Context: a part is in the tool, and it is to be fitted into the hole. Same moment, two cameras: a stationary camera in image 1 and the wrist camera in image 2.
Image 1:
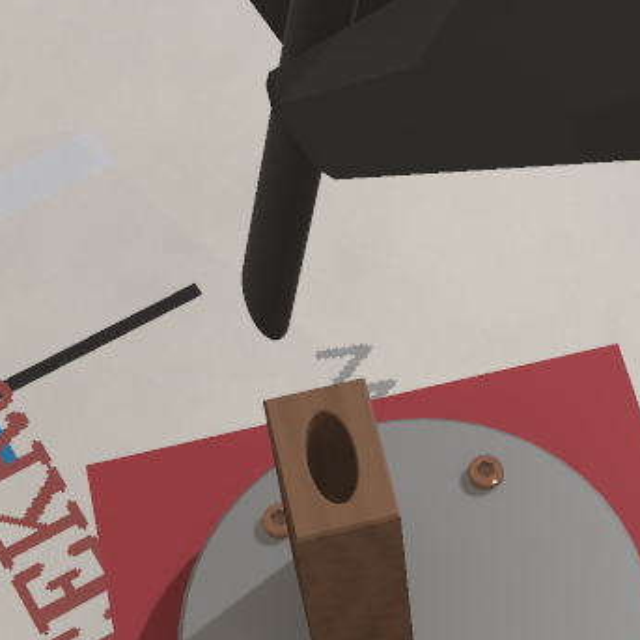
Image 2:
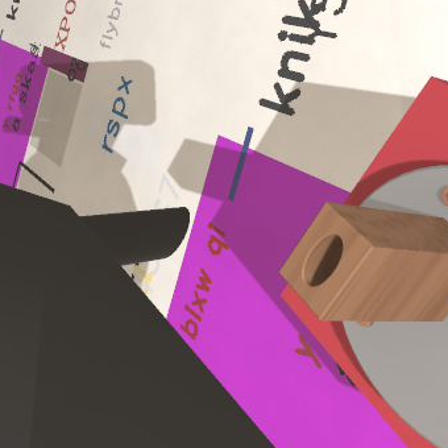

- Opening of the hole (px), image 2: (321, 260)
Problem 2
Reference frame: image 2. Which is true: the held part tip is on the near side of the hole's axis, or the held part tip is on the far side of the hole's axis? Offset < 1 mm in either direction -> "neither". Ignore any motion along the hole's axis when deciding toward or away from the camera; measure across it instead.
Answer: Far side
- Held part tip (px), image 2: (172, 233)
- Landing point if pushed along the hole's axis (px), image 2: (307, 244)
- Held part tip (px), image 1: (266, 294)
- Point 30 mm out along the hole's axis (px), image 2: (214, 252)
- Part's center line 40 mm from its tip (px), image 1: (314, 46)
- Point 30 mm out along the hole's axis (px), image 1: (310, 323)
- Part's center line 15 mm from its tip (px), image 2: (117, 240)
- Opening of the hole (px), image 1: (330, 456)
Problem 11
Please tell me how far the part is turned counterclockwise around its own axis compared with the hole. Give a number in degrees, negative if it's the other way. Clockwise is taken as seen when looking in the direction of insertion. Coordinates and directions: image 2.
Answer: 0.0
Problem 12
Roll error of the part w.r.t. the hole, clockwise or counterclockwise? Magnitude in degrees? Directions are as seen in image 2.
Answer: 0.0 degrees
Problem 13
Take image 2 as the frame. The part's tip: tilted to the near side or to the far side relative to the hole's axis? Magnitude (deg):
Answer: Far side, 9.5 degrees
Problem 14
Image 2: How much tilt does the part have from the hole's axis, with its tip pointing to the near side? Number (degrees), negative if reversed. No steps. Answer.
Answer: -9.5
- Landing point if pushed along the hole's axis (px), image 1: (295, 463)
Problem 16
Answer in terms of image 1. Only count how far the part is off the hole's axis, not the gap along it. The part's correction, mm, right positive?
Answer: 4.2 mm
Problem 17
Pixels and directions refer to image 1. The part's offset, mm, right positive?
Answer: -4.2 mm
